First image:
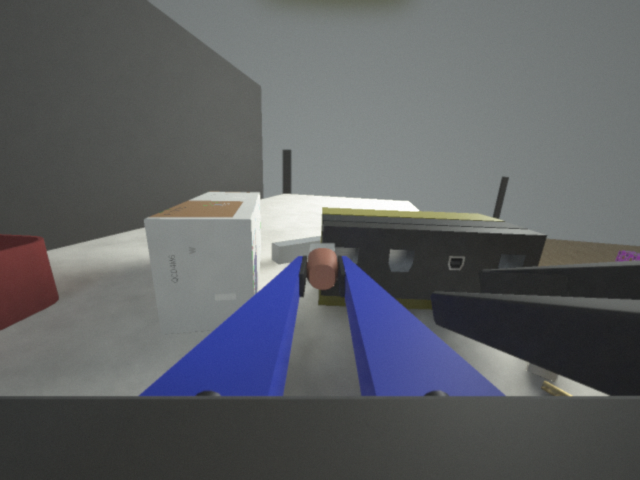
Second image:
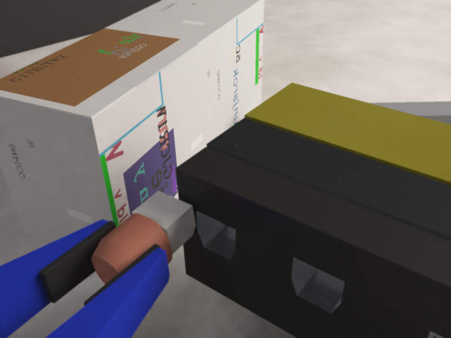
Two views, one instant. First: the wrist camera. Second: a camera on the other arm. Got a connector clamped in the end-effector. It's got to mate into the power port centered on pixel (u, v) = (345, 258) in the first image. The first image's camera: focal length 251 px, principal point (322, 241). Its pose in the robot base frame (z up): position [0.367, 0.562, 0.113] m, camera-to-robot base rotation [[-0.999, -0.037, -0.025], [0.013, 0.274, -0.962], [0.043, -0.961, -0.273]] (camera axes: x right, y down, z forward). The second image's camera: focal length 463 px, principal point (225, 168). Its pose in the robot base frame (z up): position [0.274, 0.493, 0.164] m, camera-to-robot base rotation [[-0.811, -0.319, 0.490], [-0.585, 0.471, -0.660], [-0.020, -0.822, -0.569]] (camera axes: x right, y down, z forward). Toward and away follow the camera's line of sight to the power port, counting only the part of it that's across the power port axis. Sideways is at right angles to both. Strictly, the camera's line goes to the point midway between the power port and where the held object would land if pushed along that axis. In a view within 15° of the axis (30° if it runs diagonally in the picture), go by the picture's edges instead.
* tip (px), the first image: (322, 253)
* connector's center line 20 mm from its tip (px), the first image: (322, 266)
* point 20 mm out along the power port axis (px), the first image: (348, 270)
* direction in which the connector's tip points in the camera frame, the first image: [0.00, -0.34, 0.94]
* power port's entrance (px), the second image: (216, 236)
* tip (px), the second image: (178, 213)
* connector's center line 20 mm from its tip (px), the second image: (138, 249)
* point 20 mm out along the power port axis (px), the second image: (177, 273)
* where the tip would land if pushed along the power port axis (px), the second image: (179, 212)
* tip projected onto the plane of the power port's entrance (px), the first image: (322, 253)

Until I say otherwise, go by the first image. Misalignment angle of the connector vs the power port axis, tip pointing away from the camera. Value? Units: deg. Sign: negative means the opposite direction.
-4.0

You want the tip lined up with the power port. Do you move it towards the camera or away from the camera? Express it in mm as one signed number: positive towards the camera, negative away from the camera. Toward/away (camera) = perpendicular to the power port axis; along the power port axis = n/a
-6

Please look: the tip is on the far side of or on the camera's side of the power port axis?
camera's side

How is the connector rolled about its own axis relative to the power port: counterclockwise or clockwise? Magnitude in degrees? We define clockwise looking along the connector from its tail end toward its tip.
2.5 degrees counterclockwise

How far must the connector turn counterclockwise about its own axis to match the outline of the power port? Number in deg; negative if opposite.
-2.5
